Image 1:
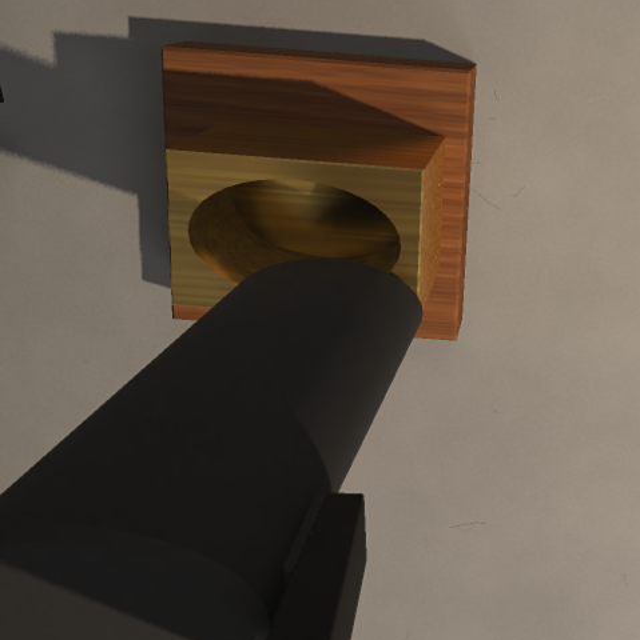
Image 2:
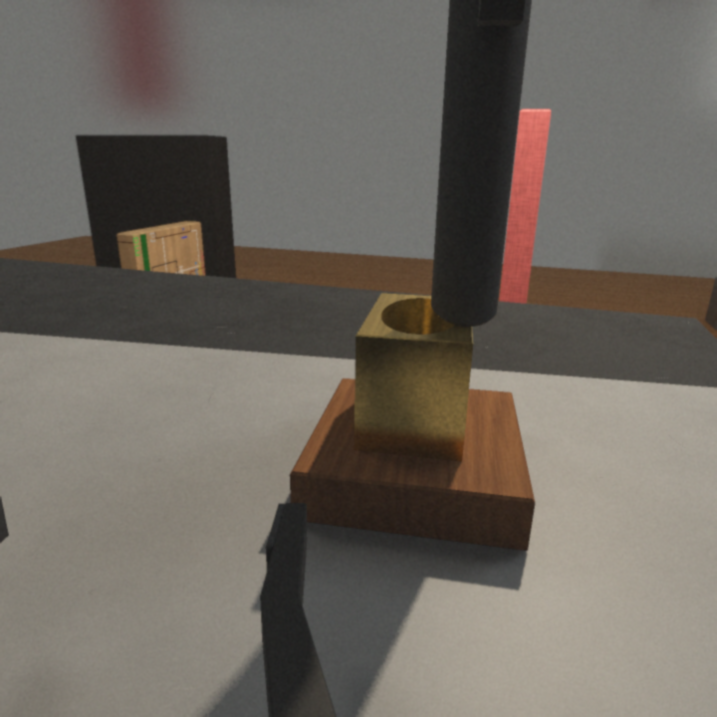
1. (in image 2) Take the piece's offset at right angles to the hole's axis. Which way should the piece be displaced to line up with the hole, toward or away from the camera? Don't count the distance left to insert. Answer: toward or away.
toward

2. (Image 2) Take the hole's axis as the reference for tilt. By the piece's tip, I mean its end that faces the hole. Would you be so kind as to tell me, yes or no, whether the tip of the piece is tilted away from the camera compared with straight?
Yes

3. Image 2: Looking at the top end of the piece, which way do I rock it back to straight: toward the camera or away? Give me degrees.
Away from the camera, 2.2°

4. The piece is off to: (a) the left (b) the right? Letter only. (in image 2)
b

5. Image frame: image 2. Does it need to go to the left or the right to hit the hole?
left
